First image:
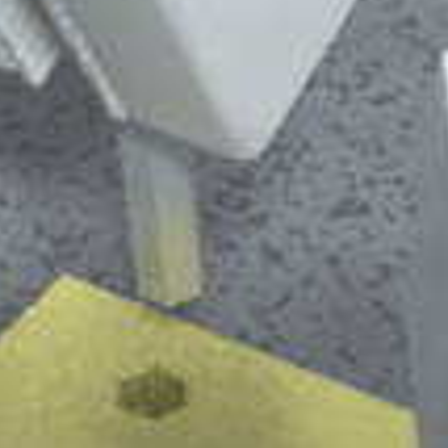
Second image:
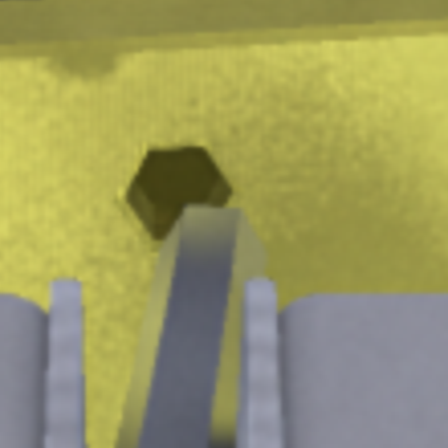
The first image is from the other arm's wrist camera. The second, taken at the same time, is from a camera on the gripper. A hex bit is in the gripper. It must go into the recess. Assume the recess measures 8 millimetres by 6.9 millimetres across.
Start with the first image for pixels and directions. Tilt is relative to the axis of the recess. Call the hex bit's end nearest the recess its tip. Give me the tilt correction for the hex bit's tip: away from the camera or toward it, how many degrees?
Away from the camera, 2.5°

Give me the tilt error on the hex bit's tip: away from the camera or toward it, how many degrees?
Toward the camera, 2.5°

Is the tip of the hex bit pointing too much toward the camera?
Yes

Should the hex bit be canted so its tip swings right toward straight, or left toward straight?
Left

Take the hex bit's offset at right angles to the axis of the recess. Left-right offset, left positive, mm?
-2.2 mm

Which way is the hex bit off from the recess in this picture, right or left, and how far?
Right, 2.2 mm

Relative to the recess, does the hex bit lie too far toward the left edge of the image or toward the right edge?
It lies too far toward the right edge.
